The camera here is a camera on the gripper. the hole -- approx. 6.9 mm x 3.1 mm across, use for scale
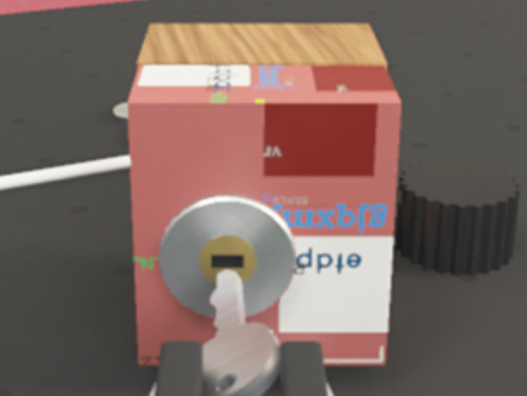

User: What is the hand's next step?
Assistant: Swing the held item's rear end 3 degrees to the left, pivoting on its tip. Turn it 30 degrees clockwise, as seen from its rear end. Then slide it straight in.
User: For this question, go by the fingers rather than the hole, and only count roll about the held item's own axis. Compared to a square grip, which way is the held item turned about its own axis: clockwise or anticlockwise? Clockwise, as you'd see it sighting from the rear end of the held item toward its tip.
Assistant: anticlockwise
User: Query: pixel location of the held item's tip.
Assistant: [224, 275]
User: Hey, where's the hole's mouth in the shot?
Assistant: [227, 261]
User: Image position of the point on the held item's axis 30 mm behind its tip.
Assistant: [230, 362]
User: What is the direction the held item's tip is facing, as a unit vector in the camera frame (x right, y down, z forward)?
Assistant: [-0.05, -0.35, 0.93]
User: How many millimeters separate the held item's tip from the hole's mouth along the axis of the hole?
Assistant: 7 mm
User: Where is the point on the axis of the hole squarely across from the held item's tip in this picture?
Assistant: [227, 277]
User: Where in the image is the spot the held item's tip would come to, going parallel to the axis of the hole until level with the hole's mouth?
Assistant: [225, 259]
